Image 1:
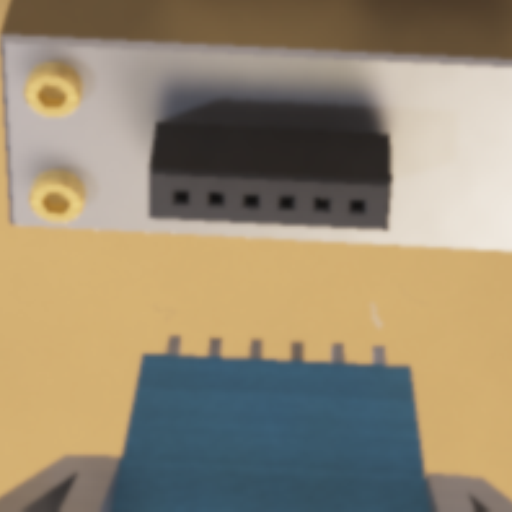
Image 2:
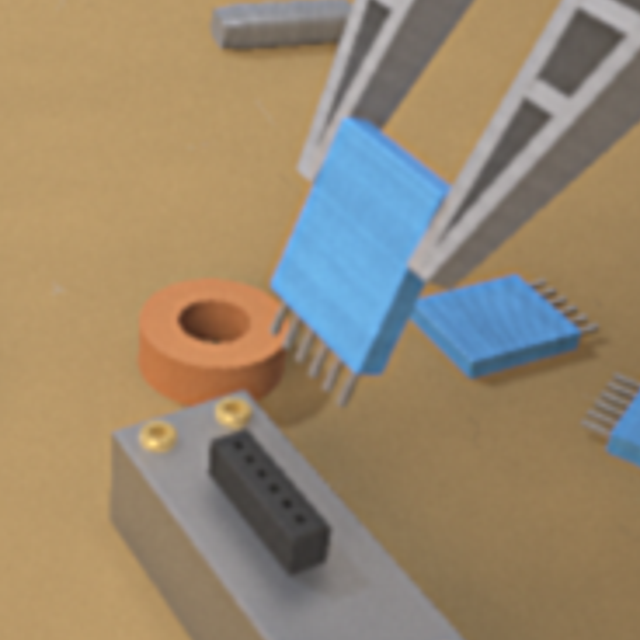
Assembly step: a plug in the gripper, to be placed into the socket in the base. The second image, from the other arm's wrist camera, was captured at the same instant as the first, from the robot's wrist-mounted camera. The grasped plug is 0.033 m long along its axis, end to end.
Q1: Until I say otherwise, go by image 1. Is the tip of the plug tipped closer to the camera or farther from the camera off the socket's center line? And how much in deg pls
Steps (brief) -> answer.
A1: If it were straight, the plug would be seen about 47° from end-on
It's seen about 27° from end-on
Its rear end leans 47 - 27 = 20° closer to the camera, so its tip points farther from the camera
=> 20° farther
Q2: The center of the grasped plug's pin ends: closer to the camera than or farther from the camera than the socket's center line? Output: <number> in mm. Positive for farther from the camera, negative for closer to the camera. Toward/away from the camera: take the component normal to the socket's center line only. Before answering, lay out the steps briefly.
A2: Image 1: tip at (276, 346), socket at (269, 202)
Image 2: tip at (306, 367), socket at (269, 480)
Let g be the gap along the axis, d the offset away from image 1's camera, and s the offset to the right in image 1
s ≈ 1.4 mm
In image 1 it looks 11.8 mm out along the axis: 0.67 g + 0.74 d = 11.8
In image 2 it looks 15.9 mm out along the axis: 0.74 g - 0.39 d - 0.55 s = 15.9
Solving: g = 20.9 mm, d = -3.0 mm
=> -3.0
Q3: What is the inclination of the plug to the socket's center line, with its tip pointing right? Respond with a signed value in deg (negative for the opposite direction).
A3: 0
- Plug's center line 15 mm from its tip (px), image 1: (273, 442)
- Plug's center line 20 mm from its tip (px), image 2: (362, 244)
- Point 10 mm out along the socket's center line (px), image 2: (274, 428)
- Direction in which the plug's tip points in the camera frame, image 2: [-0.36, 0.85, 0.38]
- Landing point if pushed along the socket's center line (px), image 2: (292, 479)
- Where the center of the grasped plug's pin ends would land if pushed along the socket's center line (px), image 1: (284, 178)
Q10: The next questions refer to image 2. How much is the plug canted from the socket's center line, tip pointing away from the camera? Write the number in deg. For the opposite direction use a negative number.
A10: -12
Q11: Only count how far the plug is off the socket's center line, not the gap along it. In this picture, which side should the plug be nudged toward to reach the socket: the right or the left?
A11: It should be nudged toward the left.
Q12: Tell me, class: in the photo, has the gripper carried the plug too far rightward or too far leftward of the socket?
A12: It has carried it too far rightward.
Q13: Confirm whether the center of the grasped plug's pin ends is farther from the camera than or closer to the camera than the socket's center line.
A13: Farther
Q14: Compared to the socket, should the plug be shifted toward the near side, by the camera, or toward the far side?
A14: Toward the near side, 0.7 mm.
